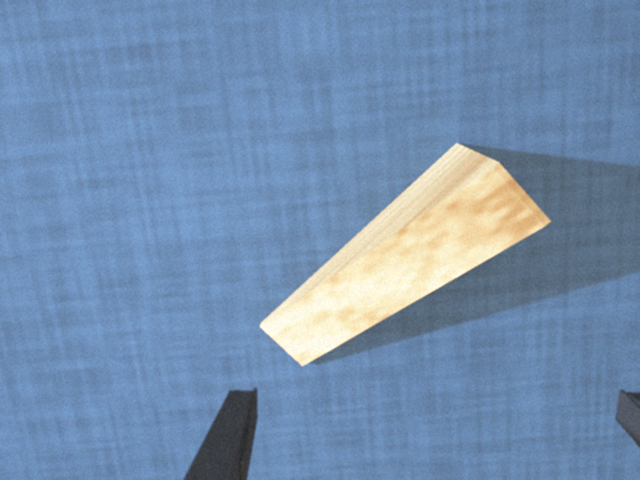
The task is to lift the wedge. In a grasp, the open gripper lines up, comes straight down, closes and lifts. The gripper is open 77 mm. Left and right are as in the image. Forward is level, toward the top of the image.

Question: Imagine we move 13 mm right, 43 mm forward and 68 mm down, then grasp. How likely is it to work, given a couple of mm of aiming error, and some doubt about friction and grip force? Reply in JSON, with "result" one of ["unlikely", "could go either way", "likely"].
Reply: {"result": "unlikely"}
